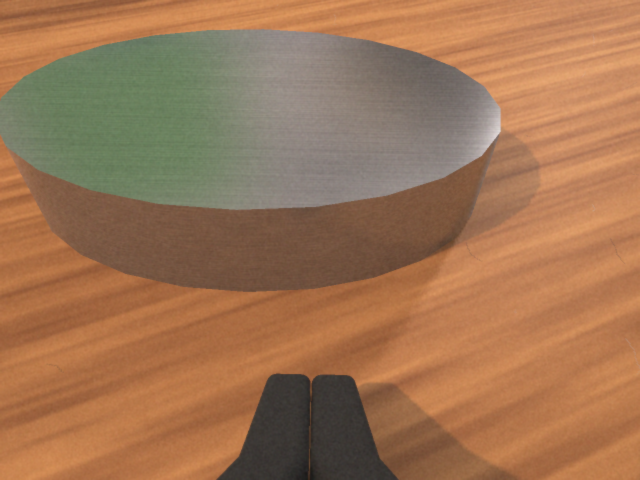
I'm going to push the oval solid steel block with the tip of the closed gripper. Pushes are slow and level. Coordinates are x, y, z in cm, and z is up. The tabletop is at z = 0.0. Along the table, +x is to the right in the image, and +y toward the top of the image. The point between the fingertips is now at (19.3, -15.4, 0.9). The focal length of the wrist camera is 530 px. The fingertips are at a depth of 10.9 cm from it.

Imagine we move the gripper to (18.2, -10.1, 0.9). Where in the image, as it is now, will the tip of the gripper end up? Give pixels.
(271, 220)

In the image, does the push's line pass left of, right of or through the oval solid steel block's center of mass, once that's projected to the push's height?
Through it

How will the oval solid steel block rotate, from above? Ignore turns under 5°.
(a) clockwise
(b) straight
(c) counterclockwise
b

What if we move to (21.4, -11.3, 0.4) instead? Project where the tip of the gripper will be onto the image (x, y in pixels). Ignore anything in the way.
(391, 269)

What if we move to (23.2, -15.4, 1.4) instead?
(505, 400)

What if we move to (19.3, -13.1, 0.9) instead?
(311, 316)

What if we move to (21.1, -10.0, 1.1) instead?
(380, 214)

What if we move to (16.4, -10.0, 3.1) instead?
(190, 153)

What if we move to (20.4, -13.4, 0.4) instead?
(356, 339)

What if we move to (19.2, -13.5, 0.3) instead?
(308, 341)
